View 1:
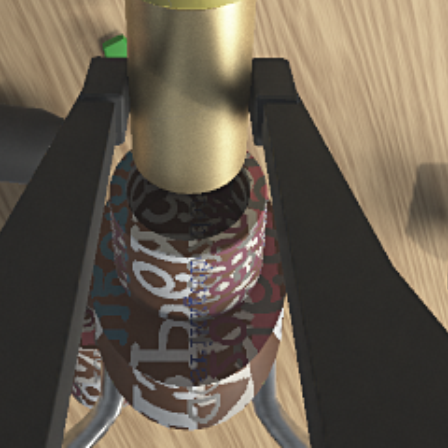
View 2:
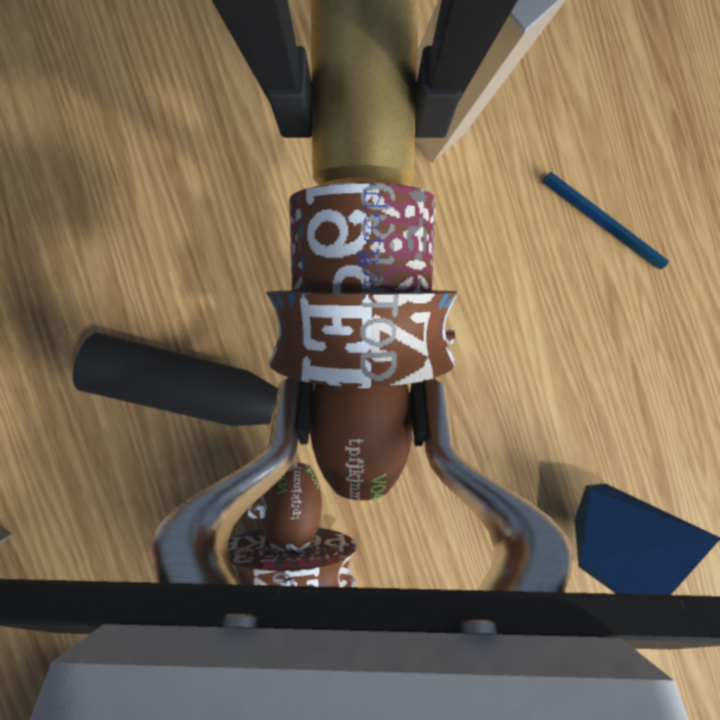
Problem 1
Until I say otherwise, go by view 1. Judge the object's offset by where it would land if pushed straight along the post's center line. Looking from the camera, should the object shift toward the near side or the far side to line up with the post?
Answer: Far side

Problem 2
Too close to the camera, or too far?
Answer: Too close.

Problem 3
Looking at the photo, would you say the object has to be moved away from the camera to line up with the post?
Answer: Yes
